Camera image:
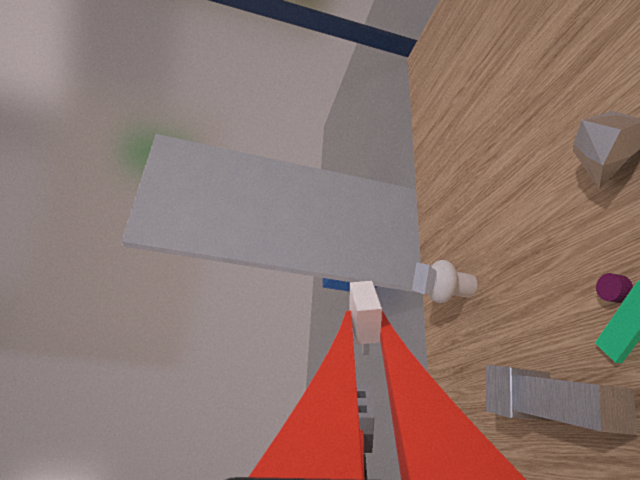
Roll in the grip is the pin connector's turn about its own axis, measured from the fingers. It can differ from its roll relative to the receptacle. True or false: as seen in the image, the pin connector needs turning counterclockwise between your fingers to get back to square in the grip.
False
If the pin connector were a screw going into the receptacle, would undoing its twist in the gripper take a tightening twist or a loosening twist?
It would take a tightening twist of 7 degrees.
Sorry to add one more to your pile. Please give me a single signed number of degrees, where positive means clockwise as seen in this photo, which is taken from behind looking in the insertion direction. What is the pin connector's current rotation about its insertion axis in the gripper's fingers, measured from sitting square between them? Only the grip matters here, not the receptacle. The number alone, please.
-7
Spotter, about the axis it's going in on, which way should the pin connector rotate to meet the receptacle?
Clockwise
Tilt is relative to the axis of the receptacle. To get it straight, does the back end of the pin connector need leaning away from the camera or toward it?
Away from the camera
